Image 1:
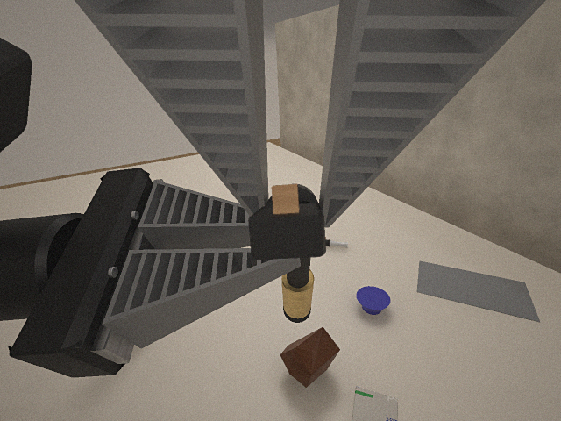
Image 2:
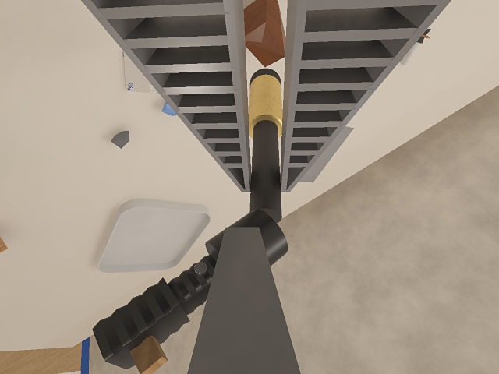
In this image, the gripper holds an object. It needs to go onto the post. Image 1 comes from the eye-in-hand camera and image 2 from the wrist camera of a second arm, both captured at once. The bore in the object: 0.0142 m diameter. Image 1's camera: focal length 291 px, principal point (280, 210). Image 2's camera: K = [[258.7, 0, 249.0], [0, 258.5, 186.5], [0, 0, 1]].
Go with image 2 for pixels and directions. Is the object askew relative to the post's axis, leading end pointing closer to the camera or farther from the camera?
Farther
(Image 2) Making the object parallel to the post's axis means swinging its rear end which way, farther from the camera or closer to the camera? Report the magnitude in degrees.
Farther, 7 degrees
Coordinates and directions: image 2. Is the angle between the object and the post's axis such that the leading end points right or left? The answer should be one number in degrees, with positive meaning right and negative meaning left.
48
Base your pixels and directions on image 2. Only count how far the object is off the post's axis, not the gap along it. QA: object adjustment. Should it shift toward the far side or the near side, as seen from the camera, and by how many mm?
Far side, 2 mm
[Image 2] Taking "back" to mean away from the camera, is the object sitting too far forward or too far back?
too far forward
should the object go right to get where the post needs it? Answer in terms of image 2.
no
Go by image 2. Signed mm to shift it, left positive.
1 mm
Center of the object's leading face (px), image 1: (294, 207)
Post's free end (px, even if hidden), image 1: (299, 220)
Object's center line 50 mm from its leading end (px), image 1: (288, 228)
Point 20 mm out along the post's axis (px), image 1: (299, 189)
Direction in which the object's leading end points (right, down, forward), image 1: [0.08, -0.13, 0.99]
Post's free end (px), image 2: (265, 217)
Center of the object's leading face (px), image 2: (269, 231)
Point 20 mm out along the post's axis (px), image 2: (265, 264)
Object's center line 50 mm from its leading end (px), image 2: (150, 320)
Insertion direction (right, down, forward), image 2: [0.04, -0.79, 0.61]
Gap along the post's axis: 8 mm
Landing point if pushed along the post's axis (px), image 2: (269, 214)
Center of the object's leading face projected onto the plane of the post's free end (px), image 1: (294, 218)
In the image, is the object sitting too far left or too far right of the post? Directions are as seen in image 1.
Left
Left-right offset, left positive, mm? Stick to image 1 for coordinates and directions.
2 mm
